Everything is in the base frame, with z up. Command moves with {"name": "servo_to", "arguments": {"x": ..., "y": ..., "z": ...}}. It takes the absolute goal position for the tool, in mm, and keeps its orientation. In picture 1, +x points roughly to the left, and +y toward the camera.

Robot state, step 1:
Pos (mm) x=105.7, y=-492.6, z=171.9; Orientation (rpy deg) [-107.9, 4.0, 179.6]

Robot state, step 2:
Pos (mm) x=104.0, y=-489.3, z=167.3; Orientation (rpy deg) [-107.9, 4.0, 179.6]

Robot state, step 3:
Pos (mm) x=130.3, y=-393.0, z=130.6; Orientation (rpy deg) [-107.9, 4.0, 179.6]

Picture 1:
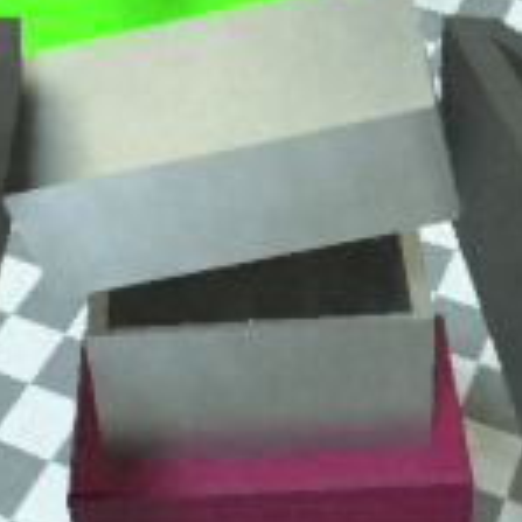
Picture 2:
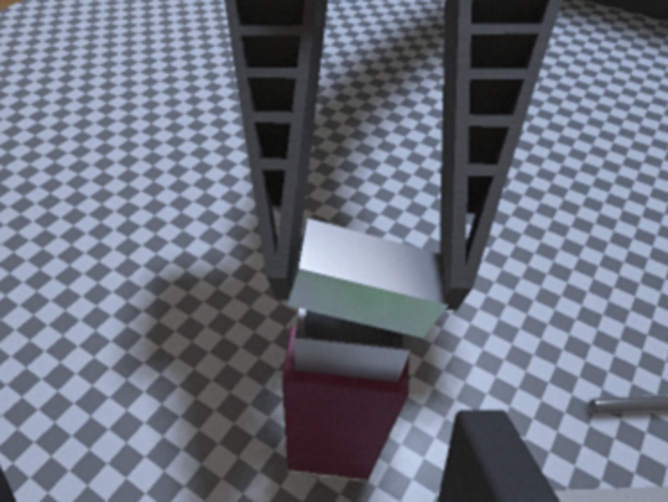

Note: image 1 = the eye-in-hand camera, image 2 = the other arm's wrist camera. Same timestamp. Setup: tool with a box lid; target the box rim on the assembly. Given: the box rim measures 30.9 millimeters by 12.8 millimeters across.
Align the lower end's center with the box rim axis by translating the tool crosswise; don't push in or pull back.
{"name": "servo_to", "arguments": {"x": 130.4, "y": -393.6, "z": 130.6}}
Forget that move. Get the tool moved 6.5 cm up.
{"name": "servo_to", "arguments": {"x": 130.3, "y": -393.0, "z": 195.6}}
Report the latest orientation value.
[-107.9, 4.0, 179.6]
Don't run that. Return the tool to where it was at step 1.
{"name": "servo_to", "arguments": {"x": 105.7, "y": -492.6, "z": 171.9}}
